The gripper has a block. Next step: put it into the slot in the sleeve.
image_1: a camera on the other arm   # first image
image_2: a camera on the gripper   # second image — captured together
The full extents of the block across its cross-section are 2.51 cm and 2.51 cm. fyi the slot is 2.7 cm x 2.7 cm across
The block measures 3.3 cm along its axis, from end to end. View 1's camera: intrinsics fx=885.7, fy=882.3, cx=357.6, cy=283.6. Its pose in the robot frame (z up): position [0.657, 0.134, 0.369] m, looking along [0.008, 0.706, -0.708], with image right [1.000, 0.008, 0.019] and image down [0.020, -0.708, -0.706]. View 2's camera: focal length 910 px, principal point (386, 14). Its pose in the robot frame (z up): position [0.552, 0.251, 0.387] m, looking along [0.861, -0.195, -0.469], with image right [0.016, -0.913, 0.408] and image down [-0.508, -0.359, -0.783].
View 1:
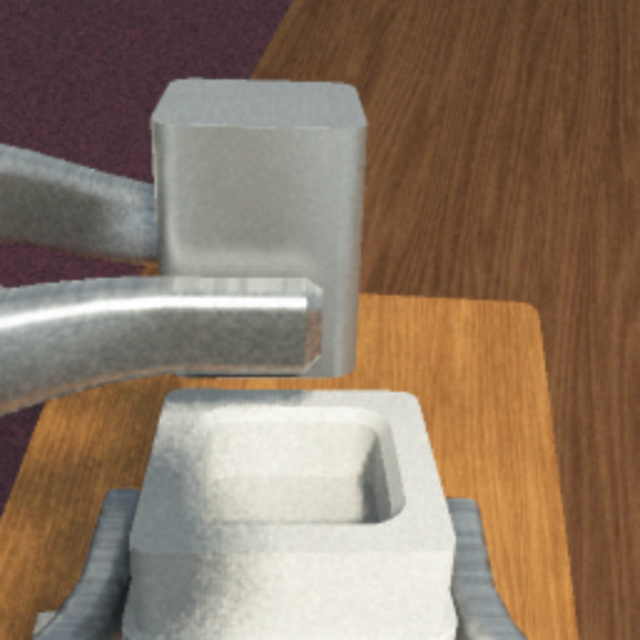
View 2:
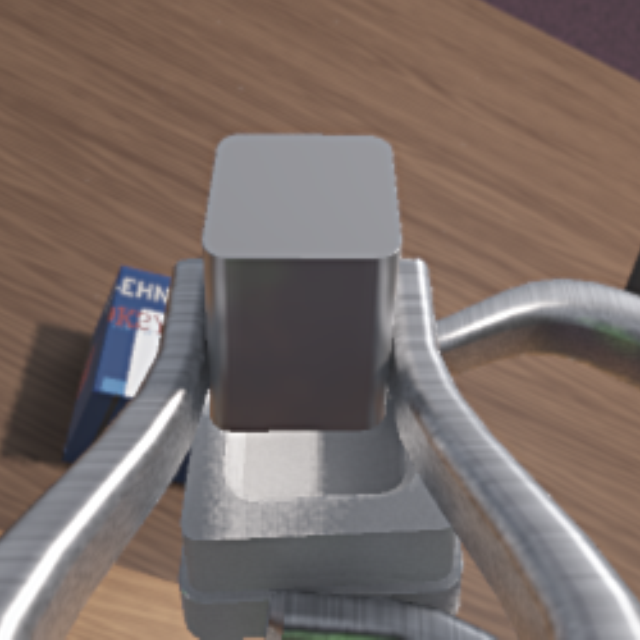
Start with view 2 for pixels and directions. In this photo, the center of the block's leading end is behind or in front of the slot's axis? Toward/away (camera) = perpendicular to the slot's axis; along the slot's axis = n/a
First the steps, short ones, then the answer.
View 2: leading end at (299, 358), slot at (321, 413)
View 1: leading end at (262, 332), slot at (294, 459)
Let g be the gap along the axis, d the offset away from view 2's camera, and s the offset to the right in view 2
s ≈ -3.2 mm
In view 2 it looks 7.8 mm out along the axis: 0.61 g + 0.79 d + 0.01 s = 7.8
In view 1 it looks 17.5 mm out along the axis: 0.83 g + 0.04 d - 0.55 s = 17.5
Solving: g = 19.2 mm, d = -4.9 mm
So: In front
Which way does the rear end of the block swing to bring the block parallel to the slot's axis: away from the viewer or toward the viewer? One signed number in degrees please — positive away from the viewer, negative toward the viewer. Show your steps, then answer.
Leading end at (299, 358)
30 mm back along its center line: (303, 207)
If it were straight, that would be at (294, 205)
The difference has a component of 2.7 px toward the viewer
At about 4.84 px/mm, that's 2.7 / 4.84 = 0.6 mm
Its rear end leans asin(0.6 / 30) = 1° that way, so its leading end points away from the viewer
So: +1
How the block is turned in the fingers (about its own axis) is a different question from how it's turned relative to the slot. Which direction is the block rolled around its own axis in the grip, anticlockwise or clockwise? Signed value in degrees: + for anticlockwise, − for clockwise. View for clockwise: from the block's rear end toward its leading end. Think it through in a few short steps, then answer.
Across its leading end, its midline runs from (216, 359) to (381, 358)
Square in the fingers, that would run from (216, 359) to (381, 358)
So it's rolled about 0°
So: 0
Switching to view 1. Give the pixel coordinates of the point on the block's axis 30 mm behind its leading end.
(262, 124)
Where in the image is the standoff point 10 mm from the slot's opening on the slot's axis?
(296, 399)
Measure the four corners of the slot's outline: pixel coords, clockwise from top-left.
(208, 411), (377, 413), (396, 516), (191, 516)
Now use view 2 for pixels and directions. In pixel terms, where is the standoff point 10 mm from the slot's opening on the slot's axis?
(320, 372)
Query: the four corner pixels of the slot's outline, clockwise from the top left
(246, 351), (396, 346), (408, 485), (232, 492)
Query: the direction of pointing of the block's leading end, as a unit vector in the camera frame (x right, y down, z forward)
[-0.06, 0.87, 0.49]
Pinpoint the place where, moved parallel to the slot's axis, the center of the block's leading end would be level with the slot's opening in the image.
(302, 440)
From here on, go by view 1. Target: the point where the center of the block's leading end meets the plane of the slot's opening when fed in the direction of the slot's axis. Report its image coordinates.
(260, 447)
